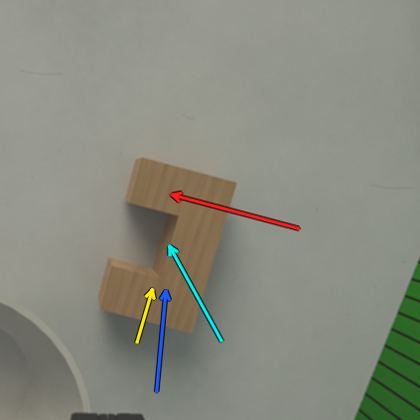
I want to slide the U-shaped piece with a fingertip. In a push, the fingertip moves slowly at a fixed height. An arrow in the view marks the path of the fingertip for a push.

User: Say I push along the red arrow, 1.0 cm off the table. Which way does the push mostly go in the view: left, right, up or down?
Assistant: left

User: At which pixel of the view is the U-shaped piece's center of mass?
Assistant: (168, 244)

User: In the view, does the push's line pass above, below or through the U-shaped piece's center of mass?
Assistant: Above it

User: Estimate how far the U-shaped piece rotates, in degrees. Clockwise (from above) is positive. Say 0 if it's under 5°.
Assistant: -38
